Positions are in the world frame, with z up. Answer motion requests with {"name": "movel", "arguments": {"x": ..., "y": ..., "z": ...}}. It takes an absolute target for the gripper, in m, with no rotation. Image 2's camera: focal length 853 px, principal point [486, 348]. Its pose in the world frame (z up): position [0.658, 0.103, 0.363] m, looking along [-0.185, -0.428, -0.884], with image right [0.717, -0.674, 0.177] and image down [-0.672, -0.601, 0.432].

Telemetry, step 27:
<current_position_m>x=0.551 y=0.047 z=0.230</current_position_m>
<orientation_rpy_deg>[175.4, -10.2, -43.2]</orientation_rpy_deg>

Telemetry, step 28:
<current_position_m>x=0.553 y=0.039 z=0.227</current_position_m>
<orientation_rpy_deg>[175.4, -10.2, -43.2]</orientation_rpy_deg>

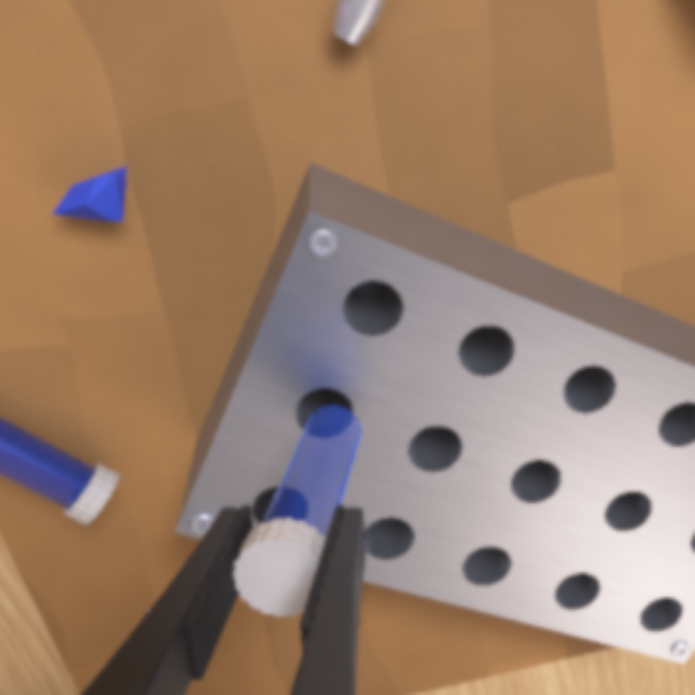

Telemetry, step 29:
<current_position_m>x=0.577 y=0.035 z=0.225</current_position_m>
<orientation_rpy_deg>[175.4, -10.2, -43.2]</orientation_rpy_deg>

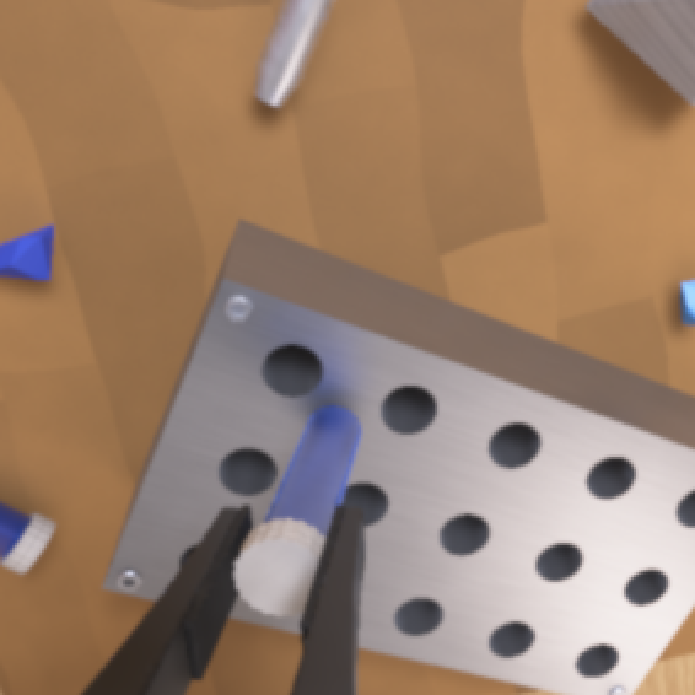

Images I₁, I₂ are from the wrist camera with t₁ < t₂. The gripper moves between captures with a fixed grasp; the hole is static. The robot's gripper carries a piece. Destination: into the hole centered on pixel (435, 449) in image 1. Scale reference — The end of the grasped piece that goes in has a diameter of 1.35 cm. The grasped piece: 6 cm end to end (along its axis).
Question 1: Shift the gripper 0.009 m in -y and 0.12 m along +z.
{"name": "movel", "arguments": {"x": 0.577, "y": 0.026, "z": 0.345}}
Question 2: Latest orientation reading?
[175.4, -10.2, -43.2]
